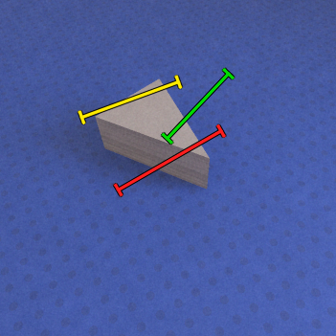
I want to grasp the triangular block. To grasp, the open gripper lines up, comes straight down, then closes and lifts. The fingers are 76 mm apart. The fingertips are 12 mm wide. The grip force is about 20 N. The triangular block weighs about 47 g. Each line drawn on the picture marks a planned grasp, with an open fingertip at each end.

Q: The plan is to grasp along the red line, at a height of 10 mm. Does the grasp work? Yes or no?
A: Yes
